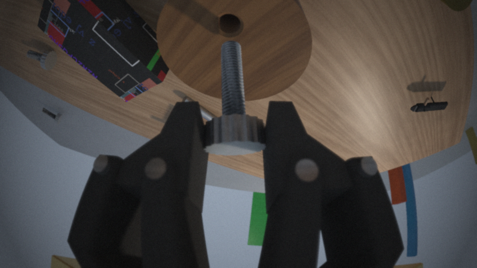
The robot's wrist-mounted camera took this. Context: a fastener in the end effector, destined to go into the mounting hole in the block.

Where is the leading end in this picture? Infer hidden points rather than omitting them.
(230, 46)
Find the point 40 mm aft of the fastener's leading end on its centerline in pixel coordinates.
(235, 143)
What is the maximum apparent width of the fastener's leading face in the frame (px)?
19 px
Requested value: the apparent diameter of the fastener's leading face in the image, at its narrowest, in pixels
13 px
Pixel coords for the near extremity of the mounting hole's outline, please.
(231, 15)
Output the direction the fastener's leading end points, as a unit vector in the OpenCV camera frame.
[-0.05, -0.95, 0.31]
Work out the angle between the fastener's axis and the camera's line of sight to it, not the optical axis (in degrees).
45 deg
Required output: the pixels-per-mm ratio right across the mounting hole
2.5
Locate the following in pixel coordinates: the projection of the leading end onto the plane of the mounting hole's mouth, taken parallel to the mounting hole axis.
(232, 39)
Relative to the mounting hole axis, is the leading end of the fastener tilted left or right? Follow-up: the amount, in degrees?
Left, 13 deg
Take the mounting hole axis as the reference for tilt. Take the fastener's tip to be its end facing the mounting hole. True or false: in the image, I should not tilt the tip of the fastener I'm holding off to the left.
True
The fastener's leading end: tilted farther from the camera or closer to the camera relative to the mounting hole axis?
Closer
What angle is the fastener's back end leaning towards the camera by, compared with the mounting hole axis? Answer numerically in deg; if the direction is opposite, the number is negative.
-9
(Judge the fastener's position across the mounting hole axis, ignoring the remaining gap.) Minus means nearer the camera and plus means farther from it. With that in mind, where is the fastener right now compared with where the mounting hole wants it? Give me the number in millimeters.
+6.4 mm
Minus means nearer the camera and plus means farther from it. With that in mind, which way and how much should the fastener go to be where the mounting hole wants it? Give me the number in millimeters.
-6.4 mm
